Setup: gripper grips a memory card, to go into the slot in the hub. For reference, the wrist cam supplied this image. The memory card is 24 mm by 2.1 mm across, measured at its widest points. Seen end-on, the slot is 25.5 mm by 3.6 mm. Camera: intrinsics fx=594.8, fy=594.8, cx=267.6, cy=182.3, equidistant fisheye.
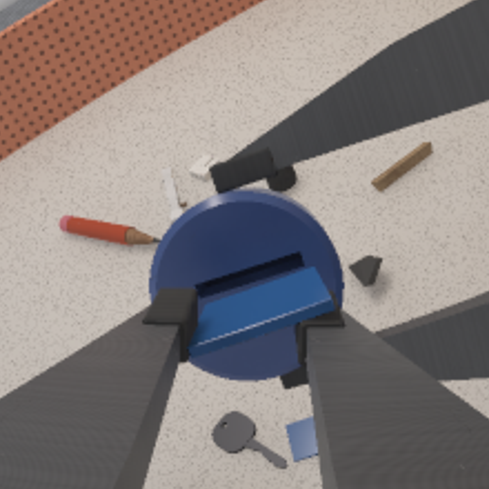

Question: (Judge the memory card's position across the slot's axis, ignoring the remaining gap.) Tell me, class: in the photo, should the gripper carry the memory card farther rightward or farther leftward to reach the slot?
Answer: It should carry it farther leftward.
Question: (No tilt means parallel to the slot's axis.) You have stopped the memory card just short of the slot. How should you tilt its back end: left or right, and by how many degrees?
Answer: Left, 2°
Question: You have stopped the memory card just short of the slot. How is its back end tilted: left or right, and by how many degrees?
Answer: Right, 2°
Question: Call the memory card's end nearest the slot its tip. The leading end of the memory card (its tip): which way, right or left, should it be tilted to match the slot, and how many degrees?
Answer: Right, 2°
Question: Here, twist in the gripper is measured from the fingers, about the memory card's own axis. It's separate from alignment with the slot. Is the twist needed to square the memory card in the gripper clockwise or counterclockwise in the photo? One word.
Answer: clockwise
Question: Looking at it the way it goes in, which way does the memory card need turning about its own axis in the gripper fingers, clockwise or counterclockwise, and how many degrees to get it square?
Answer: 21° clockwise
